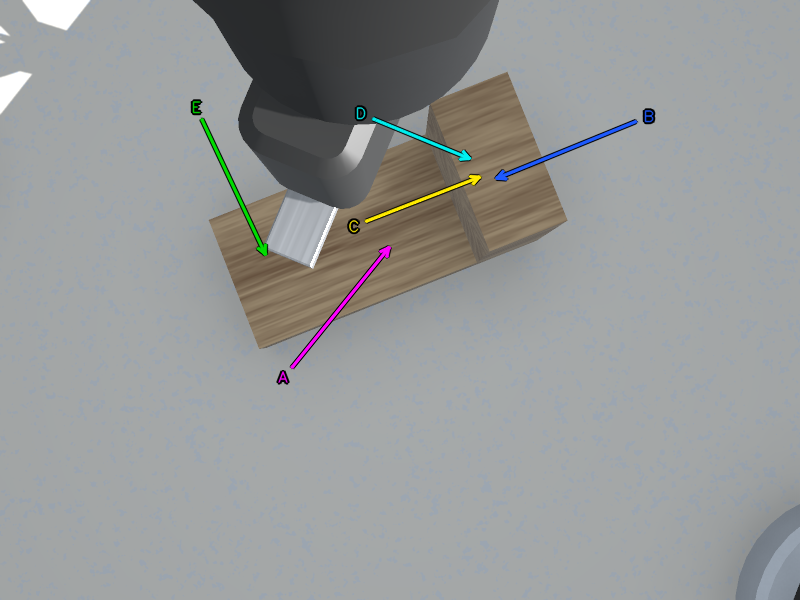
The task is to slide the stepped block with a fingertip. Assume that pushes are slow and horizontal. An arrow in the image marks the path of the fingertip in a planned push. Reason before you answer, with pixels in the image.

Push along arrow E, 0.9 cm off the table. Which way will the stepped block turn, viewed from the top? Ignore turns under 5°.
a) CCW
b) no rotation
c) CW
Center of mass: (418, 210)
Path: (202, 119) to (265, 253)
Looking along the push, its line passes 5.9 cm right of the center of mass.
Pushing on the right turns it counterclockwise.
Answer: a
